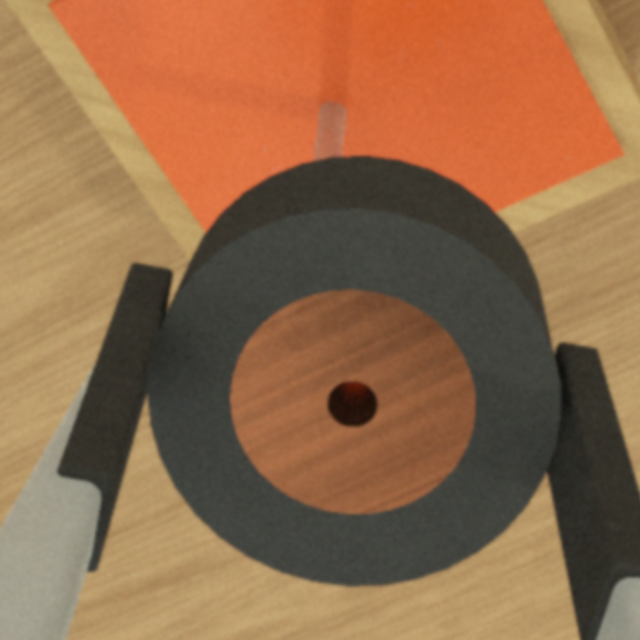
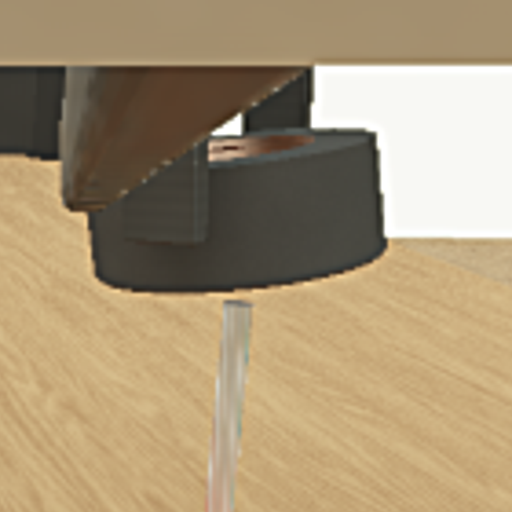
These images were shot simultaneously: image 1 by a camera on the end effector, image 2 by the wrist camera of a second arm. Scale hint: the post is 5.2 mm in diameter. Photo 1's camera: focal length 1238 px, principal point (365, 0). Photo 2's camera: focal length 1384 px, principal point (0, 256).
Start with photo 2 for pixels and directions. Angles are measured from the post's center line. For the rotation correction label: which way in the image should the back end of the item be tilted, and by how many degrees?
Right, 11°
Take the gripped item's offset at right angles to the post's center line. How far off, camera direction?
7.4 mm too far from the camera.
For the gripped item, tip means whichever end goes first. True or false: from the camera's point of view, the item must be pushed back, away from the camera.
False
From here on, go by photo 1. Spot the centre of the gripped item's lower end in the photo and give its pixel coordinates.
(361, 328)
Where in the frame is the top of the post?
(312, 311)
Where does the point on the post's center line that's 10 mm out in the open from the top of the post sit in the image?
(308, 354)
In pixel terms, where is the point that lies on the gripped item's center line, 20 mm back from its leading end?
(352, 400)
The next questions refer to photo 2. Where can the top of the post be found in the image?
(238, 303)
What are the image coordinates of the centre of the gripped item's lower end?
(238, 261)
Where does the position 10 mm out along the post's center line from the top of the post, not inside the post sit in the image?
(244, 248)
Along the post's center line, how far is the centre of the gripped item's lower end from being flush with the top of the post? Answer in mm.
6.0 mm
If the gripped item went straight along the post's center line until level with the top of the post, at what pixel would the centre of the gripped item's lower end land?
(235, 294)
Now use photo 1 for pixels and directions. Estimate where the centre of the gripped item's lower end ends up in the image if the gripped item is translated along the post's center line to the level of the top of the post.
(362, 302)
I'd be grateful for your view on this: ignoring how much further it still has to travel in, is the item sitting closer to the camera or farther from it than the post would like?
closer
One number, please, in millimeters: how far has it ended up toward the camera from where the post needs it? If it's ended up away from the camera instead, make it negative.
+2.1 mm
